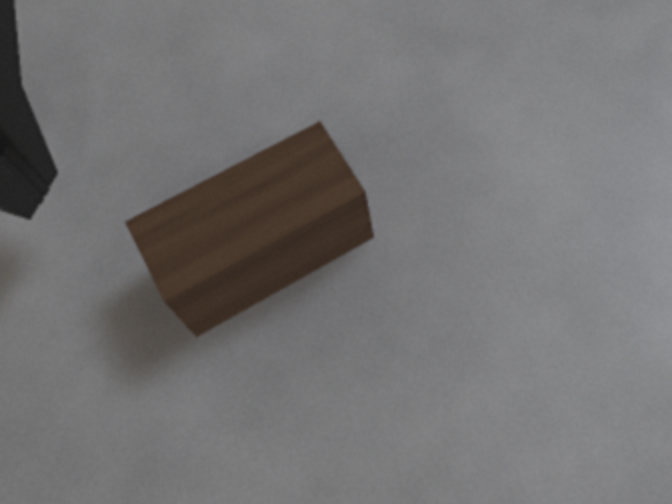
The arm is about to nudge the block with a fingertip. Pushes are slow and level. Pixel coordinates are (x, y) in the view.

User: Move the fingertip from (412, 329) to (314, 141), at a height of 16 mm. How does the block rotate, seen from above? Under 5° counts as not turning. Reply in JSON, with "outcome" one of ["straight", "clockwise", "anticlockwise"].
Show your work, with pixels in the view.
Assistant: In the view, it goes mostly up.
The center of mass is at (257, 230).
The push's line passes right of the center of mass.
Pushing up, right of the center of mass, turns it counterclockwise.
Answer: {"outcome": "anticlockwise"}
